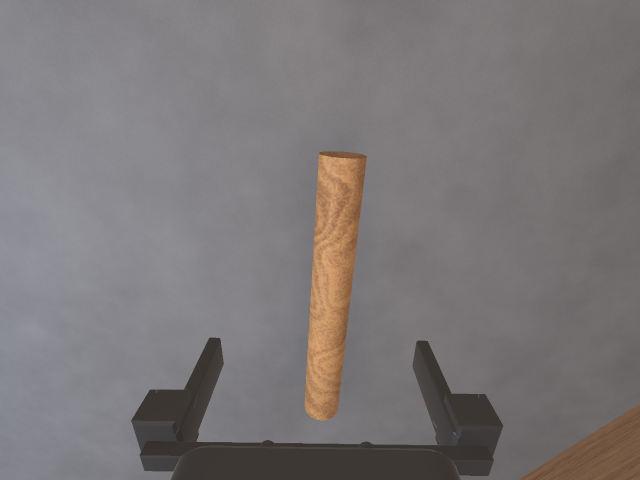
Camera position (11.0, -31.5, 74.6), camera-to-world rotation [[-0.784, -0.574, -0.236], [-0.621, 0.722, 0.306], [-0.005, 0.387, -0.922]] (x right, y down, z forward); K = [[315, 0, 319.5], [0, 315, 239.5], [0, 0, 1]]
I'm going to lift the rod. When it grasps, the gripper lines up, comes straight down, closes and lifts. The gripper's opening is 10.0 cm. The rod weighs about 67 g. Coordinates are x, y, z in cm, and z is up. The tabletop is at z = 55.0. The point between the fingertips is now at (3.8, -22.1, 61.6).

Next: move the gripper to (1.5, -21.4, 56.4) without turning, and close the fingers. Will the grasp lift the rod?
Yes.

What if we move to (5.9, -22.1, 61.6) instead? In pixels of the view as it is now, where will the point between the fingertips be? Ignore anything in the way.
(285, 330)

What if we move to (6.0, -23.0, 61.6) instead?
(294, 318)

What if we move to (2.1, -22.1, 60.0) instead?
(341, 346)

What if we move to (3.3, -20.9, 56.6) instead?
(313, 314)

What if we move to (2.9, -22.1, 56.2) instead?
(329, 301)

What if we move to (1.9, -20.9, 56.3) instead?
(330, 322)

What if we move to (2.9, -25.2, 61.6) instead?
(369, 322)
